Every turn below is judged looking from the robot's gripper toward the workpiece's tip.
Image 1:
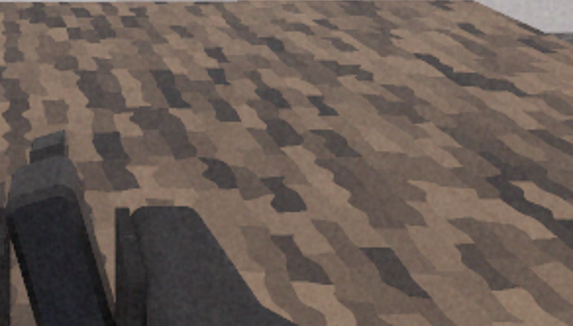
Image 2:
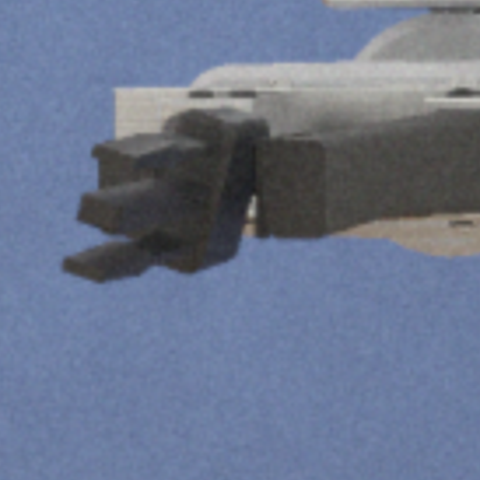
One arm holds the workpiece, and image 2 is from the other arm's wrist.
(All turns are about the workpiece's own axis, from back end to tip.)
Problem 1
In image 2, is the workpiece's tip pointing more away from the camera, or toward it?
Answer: Toward

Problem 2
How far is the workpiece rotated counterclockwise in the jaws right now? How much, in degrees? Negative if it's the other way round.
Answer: 16

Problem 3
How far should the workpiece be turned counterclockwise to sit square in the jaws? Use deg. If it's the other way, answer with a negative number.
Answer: -16
